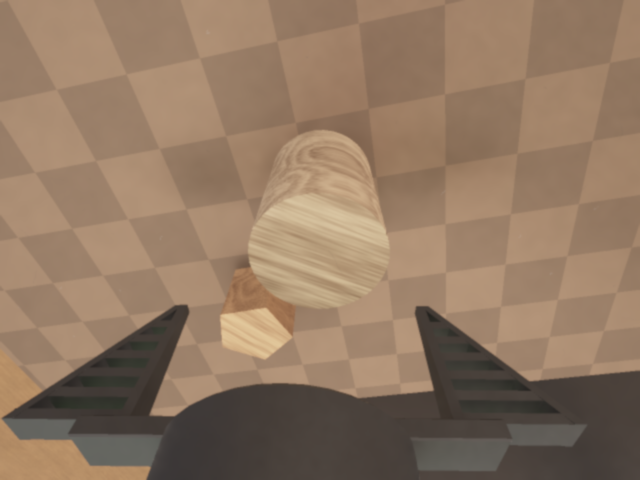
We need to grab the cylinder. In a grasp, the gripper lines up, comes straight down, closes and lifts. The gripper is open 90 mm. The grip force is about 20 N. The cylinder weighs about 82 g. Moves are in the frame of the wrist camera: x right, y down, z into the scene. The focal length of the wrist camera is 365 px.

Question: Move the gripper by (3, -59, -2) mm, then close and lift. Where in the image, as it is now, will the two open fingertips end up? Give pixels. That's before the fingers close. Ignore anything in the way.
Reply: (195, 159) and (425, 158)

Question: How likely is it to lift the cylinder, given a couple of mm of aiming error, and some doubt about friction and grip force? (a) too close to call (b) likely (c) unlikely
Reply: c

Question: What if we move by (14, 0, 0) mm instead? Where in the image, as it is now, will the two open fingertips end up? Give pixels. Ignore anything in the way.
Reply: (223, 308) and (450, 309)

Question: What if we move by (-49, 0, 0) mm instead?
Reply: (65, 308) and (290, 309)

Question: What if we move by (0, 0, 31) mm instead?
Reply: (211, 296) and (398, 297)

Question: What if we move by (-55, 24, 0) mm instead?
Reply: (51, 368) and (276, 370)
